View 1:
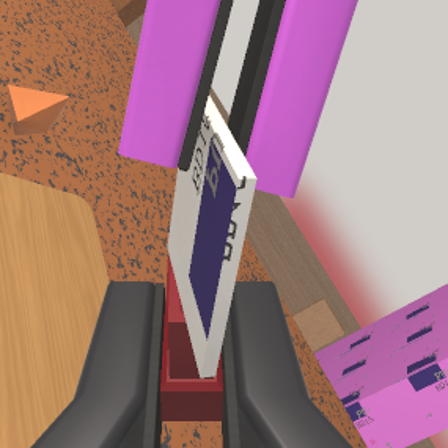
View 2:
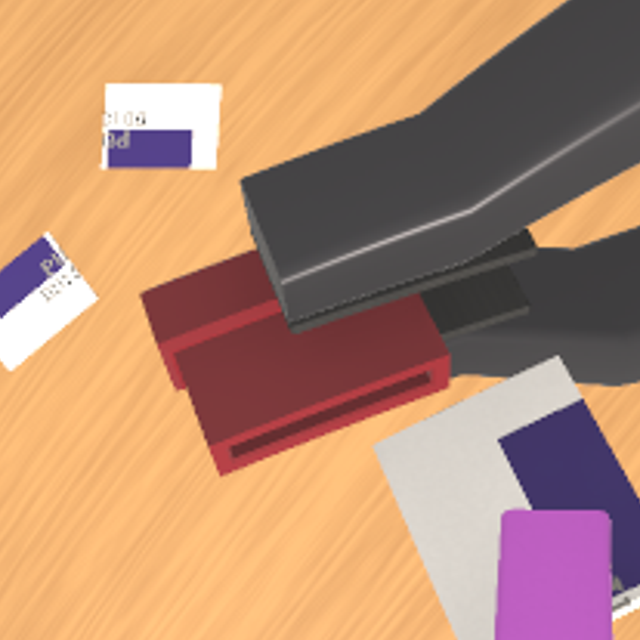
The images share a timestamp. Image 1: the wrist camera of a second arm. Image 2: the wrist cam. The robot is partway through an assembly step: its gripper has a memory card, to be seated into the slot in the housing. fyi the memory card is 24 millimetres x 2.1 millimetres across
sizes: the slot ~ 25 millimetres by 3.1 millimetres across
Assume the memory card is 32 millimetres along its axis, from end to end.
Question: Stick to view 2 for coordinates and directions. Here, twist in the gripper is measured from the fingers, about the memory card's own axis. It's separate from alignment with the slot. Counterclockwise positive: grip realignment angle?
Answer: -14.7°

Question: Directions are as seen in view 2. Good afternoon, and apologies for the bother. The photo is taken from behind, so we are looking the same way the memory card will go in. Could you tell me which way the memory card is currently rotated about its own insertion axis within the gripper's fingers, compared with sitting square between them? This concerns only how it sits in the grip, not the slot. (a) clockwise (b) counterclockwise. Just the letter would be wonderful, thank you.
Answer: b

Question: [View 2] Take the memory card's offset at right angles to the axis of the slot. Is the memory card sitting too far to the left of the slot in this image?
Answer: No

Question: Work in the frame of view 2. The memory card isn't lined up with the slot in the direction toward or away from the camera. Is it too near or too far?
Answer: Too far

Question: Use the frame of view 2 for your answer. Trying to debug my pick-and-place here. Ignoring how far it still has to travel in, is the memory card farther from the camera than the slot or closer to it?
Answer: Farther

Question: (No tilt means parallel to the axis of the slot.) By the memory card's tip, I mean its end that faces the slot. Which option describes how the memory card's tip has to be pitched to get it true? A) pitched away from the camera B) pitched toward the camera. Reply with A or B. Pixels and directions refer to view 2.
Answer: B

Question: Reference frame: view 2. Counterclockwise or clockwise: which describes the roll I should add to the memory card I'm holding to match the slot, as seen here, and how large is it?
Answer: Clockwise, 12.9°.
